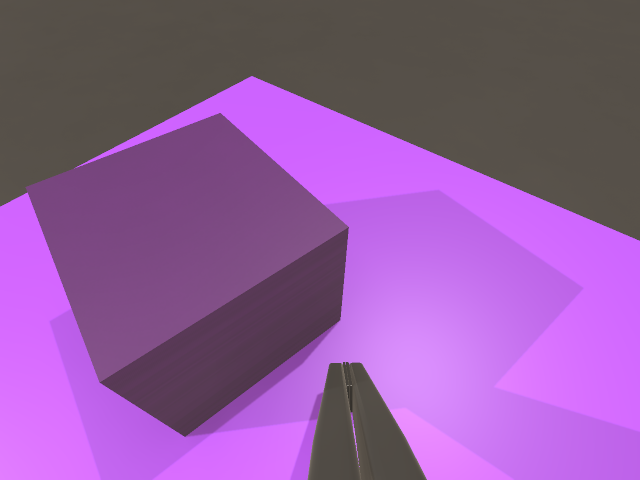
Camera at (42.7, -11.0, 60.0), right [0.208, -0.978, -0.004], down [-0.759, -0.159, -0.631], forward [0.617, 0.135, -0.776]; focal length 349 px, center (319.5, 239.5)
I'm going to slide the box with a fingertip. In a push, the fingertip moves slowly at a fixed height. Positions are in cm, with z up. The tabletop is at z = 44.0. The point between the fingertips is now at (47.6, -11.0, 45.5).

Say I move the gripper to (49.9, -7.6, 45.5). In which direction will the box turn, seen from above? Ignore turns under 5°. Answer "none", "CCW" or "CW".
CCW

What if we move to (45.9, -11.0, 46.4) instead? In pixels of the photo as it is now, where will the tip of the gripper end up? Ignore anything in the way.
(339, 412)

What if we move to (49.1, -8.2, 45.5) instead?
(290, 326)

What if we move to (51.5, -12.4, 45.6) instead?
(387, 296)

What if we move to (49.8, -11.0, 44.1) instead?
(351, 337)

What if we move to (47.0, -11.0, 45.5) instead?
(343, 388)
